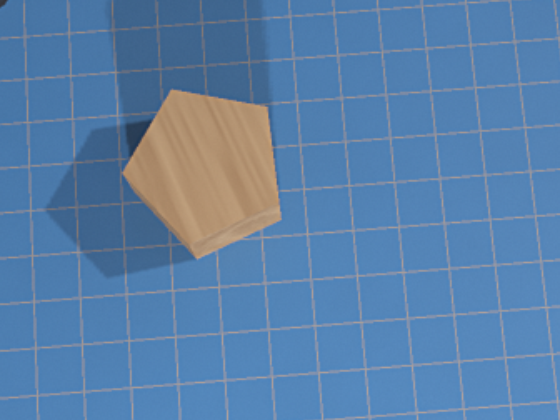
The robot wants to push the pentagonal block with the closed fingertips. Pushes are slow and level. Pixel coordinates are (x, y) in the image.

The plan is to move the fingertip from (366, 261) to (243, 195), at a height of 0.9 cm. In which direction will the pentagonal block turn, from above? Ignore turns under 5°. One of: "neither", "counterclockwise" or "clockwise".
neither
